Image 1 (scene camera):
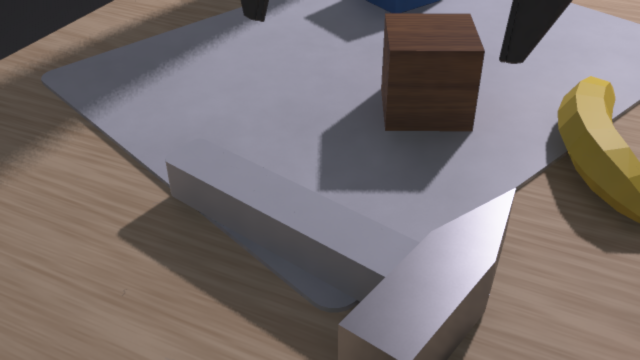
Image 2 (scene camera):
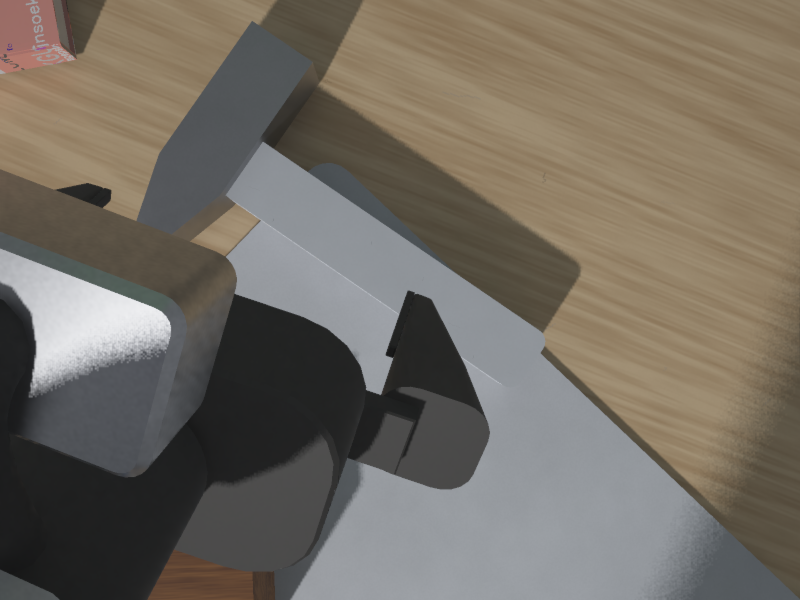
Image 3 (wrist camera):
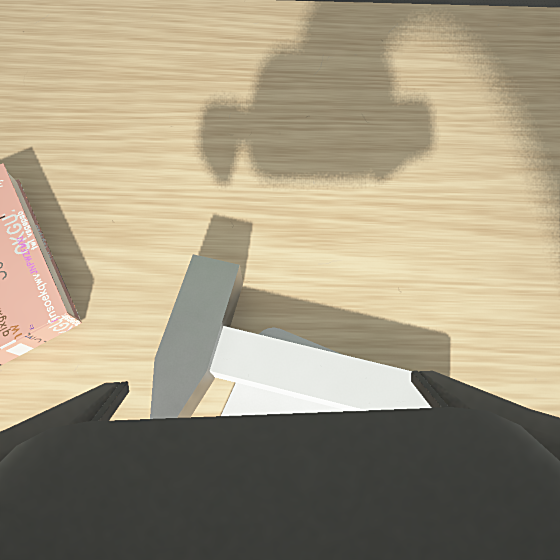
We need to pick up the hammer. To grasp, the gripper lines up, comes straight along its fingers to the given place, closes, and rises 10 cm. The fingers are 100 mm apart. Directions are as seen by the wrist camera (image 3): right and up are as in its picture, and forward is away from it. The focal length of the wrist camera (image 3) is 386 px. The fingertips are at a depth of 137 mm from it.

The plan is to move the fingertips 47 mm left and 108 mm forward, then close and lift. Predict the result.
A finger hits the hammer on the way in.

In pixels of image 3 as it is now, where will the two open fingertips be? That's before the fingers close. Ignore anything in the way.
[121, 339] and [279, 334]

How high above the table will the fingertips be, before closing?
6 mm

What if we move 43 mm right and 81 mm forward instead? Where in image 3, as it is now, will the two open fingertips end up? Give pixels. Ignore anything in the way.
[263, 346] and [439, 340]

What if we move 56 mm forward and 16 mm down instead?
[173, 386] and [373, 379]
